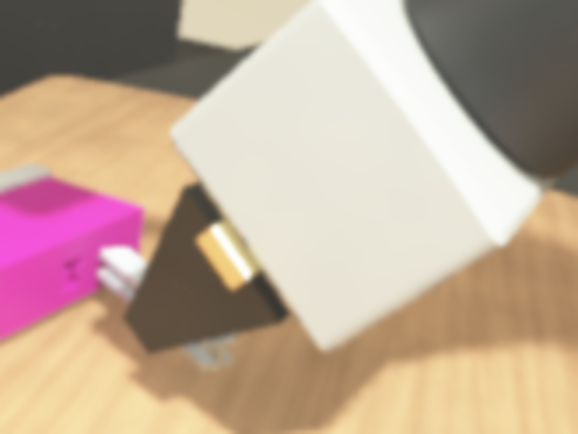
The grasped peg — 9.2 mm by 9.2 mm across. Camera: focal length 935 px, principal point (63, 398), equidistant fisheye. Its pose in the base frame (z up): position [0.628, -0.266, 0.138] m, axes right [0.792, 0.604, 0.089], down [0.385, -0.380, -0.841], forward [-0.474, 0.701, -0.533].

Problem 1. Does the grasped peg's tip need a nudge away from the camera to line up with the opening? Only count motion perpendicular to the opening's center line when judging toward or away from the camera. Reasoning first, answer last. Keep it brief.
Tip at (111, 261), opening at (73, 273)
Gap along the axis ≈ 4.1 mm
Pushed straight in, it lands at (101, 257)
Its miss has a component of 20.3 px away from the camera
Scale that way ≈ 1.57 px/mm
Offset = 20.3 / 1.57 = 12.9 mm
Answer: no

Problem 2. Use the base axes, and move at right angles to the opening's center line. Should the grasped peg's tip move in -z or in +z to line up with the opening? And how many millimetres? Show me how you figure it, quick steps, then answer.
Move down in the image ≈ 8.1 mm, along [0.00, -0.47, -0.88]
Move away from the camera ≈ -12.9 mm, along [0.00, 0.88, -0.47]
z: 8.1 × -0.88 + -12.9 × -0.47 = -1.1 mm
Answer: -z, 1.1 mm

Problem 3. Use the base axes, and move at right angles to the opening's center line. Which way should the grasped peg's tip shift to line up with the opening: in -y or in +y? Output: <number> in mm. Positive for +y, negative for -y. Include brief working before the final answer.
Move down in the image ≈ 8.1 mm, along [0.00, -0.47, -0.88]
Move away from the camera ≈ -12.9 mm, along [0.00, 0.88, -0.47]
y: 8.1 × -0.47 + -12.9 × 0.88 = -15.2 mm
Answer: -15.2

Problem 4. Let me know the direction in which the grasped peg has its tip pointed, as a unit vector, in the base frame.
[-0.90, 0.45, 0.00]

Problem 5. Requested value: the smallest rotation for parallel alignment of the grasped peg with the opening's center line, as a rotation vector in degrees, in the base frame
[0, 0, 26]

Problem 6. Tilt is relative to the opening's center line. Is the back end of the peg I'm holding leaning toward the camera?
Yes.

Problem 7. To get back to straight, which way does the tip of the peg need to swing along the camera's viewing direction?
Toward the camera

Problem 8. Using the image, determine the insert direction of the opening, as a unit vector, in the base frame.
[-1.00, 0.00, 0.00]
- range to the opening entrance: 29.4 cm
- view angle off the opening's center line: 59 deg
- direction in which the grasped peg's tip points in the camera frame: [-0.44, -0.51, 0.74]
